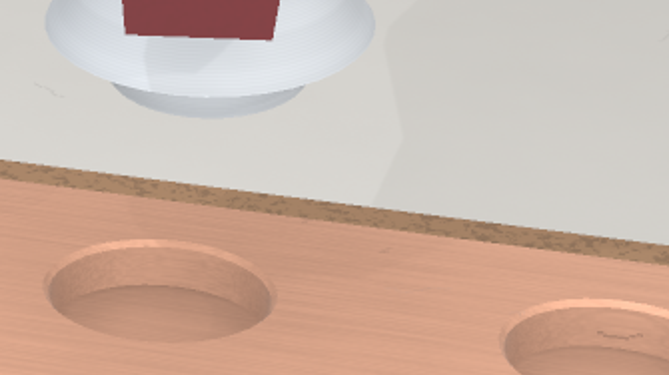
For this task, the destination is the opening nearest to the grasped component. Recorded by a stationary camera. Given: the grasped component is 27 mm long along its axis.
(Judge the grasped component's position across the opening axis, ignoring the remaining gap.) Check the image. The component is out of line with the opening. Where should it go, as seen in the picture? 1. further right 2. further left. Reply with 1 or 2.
2
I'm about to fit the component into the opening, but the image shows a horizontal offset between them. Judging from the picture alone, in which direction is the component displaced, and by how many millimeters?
Right, 4 mm.
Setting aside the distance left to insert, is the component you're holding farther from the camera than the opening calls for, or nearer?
Farther
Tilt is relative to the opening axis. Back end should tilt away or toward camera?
away
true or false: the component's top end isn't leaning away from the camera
true
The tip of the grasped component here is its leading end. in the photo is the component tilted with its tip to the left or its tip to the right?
right
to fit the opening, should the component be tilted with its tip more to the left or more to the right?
left
